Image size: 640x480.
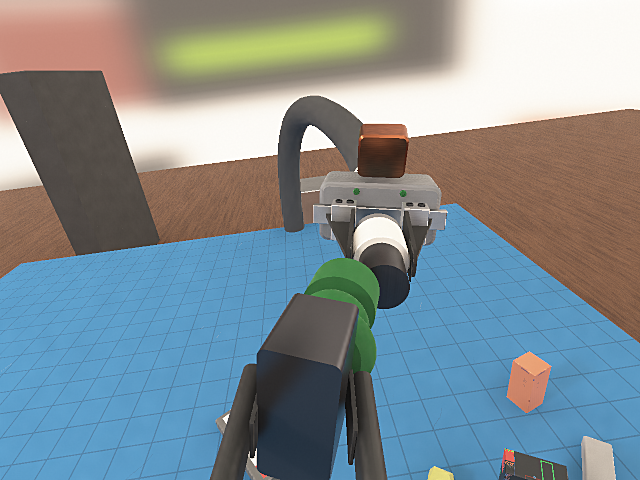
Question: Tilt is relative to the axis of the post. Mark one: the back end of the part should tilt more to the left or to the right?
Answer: right
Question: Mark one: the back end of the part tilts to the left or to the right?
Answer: left
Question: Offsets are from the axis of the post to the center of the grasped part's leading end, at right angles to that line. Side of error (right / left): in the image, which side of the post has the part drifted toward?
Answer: Left
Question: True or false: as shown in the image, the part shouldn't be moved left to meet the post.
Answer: True
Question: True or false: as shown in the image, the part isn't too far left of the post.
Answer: False
